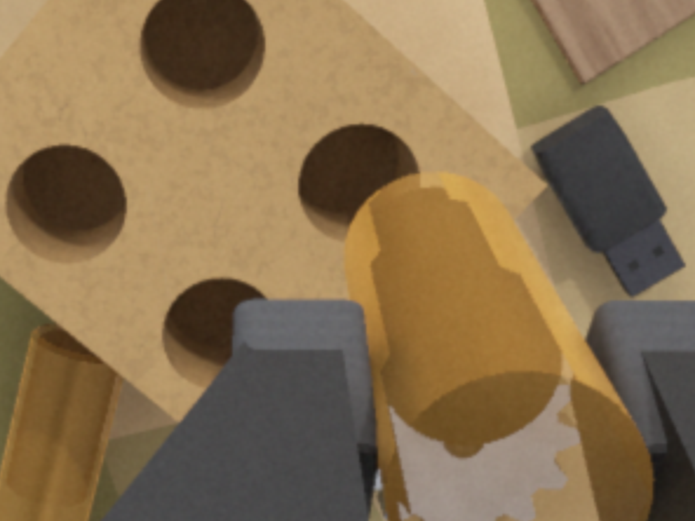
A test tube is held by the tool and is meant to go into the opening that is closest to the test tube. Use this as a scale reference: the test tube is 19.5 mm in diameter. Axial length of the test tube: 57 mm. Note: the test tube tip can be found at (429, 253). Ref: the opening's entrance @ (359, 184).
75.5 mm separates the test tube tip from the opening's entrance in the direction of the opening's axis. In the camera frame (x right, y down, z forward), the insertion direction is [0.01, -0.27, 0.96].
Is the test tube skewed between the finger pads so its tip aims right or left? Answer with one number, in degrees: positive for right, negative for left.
2.9

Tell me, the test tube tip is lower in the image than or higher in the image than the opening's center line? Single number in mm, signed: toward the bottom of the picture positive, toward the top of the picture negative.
-7

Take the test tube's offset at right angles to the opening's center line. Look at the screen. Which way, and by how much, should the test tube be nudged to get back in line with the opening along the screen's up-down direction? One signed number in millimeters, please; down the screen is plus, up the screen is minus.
+7 mm

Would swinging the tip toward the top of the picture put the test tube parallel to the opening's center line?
No

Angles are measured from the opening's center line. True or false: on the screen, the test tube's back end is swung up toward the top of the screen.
False

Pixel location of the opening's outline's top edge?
(361, 123)

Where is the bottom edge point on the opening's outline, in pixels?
(357, 244)

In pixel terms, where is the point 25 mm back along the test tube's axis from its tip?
(459, 333)

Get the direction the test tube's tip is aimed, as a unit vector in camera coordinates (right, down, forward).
[0.06, -0.34, 0.94]

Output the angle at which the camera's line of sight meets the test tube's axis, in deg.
19.1

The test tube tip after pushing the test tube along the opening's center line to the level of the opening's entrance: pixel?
(353, 145)
